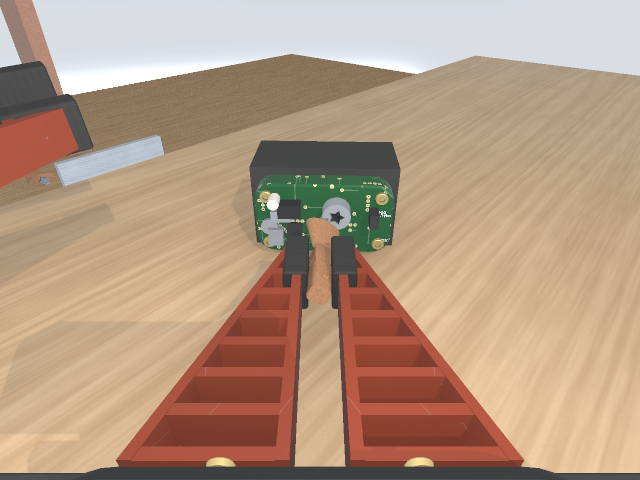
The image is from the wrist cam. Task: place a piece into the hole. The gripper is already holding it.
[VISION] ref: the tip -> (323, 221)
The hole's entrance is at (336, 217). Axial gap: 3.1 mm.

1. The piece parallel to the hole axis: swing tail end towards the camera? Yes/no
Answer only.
No

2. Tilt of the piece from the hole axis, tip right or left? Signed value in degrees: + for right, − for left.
0

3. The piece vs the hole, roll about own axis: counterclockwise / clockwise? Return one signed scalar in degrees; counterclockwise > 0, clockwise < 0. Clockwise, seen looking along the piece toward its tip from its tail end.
-29

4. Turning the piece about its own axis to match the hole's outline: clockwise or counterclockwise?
Counterclockwise

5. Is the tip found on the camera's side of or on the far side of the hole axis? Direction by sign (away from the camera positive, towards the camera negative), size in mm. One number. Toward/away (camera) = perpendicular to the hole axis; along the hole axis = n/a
0

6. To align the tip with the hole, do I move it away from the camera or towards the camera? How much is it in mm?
0 mm
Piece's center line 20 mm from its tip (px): (321, 247)
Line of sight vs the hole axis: 30°
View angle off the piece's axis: 29°
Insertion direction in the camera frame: [0.04, -0.55, 0.83]
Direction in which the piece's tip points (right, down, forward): [0.04, -0.52, 0.85]
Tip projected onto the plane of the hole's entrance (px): (323, 217)
